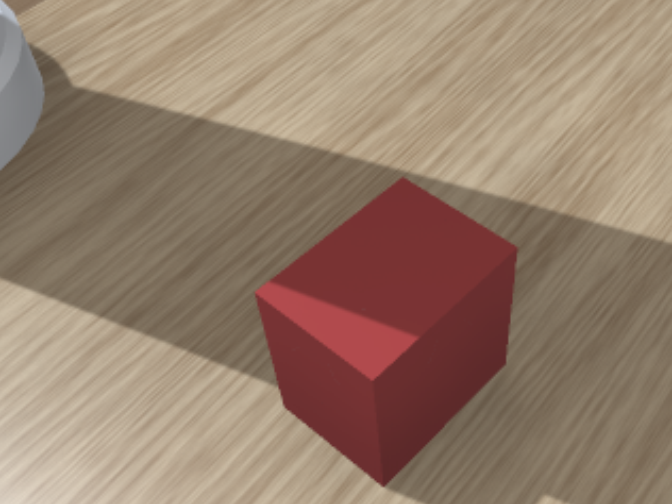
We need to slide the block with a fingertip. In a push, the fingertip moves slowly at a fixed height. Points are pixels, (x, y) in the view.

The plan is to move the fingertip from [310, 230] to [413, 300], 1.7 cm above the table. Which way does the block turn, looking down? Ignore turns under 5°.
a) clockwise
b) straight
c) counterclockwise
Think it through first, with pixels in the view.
In the view, it goes mostly right.
The center of mass is at [393, 332]. Projected to the push's height, it's at [393, 338].
The push's line passes above the center of mass.
Pushing right, above the center of mass, turns it clockwise.
Answer: a
